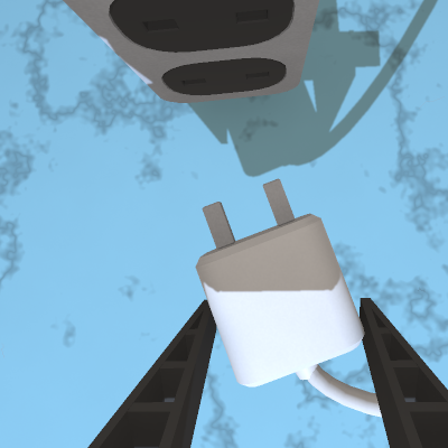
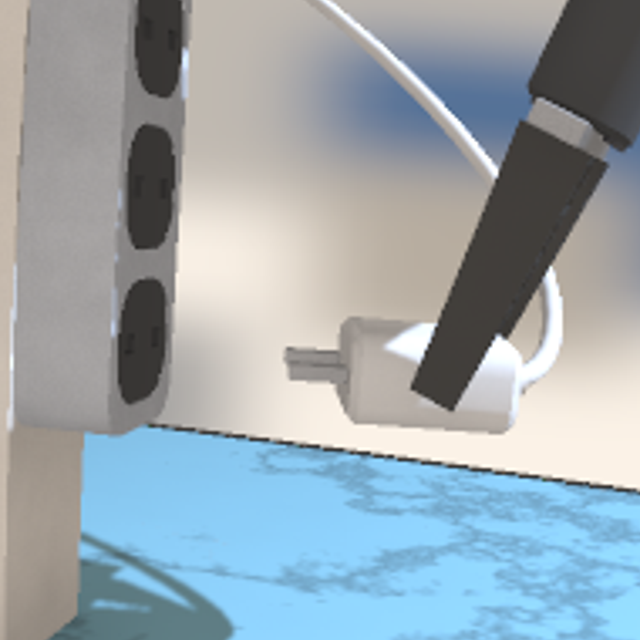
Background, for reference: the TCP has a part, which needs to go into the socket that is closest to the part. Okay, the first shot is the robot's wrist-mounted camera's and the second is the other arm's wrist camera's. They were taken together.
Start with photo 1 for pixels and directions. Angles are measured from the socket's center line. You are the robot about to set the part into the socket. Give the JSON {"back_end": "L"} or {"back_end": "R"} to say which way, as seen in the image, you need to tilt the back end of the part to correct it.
{"back_end": "L"}
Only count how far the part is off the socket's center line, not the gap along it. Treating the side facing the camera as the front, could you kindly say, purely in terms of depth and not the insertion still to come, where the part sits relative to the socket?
Behind it
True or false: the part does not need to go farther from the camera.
True
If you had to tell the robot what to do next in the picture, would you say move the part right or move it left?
I'd say move it left.
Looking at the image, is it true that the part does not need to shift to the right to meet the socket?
Yes
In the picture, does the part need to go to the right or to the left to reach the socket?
It needs to go to the left.
